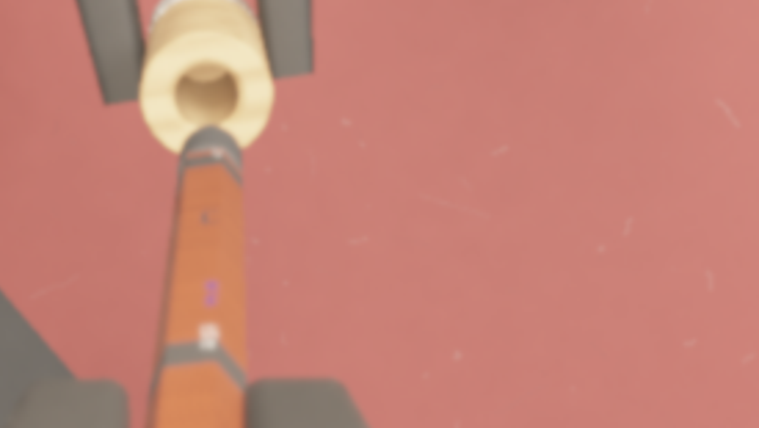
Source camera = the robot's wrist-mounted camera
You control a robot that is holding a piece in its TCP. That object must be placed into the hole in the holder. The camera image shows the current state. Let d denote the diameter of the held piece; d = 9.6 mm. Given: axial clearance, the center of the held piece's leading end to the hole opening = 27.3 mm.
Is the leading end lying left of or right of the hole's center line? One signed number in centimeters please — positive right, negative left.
0.03
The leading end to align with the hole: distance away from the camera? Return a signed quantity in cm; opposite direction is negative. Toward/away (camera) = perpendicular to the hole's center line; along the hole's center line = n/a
-0.15
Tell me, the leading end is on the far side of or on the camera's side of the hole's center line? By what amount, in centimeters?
far side, 0.15 cm
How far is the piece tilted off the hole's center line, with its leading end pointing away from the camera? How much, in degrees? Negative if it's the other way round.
1
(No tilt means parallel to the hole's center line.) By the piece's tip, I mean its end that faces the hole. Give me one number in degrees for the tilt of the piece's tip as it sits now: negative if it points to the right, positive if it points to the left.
-2°
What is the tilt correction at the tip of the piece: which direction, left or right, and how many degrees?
Left, 2°
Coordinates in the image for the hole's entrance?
[206, 97]
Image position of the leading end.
[210, 153]
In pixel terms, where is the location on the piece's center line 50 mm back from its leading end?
[204, 270]
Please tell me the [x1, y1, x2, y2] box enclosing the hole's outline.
[172, 64, 240, 129]
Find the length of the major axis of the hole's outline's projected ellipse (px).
67 px
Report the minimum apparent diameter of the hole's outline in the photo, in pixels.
65 px
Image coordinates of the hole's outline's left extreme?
[172, 99]
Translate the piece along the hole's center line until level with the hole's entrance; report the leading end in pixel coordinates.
[208, 105]
